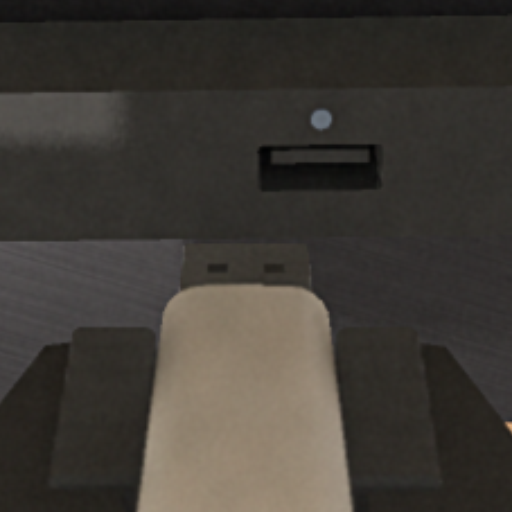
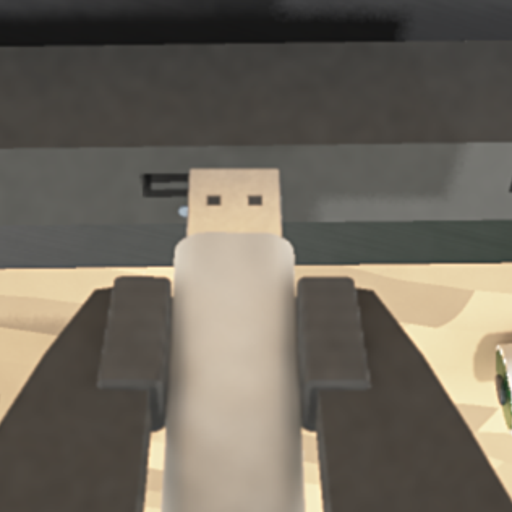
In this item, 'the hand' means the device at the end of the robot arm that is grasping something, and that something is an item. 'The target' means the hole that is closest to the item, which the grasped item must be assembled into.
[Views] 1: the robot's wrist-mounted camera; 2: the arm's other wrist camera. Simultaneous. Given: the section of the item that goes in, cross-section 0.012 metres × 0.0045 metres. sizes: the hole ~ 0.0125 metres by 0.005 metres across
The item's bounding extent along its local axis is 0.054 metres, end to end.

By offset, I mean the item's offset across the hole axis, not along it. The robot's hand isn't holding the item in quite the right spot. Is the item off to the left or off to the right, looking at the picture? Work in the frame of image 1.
It's off to the left.
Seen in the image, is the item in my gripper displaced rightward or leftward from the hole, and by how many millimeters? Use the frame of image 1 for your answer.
Leftward, 8 mm
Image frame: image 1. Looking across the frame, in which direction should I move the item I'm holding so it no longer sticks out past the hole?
To the right.
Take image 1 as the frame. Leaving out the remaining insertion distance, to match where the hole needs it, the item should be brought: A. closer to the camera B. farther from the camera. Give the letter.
A
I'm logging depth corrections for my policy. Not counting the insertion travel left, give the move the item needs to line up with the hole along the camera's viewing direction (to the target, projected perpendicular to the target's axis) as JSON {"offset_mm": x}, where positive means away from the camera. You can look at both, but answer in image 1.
{"offset_mm": -7}
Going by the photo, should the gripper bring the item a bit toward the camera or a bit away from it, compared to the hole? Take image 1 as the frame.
A bit toward the camera, 7 mm.
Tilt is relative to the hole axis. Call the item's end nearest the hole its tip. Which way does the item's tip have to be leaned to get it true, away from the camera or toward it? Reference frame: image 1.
Toward
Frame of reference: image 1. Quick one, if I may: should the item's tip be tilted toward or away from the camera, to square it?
Toward
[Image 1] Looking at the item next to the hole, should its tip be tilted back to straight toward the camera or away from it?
Its tip should be tilted back toward the camera.
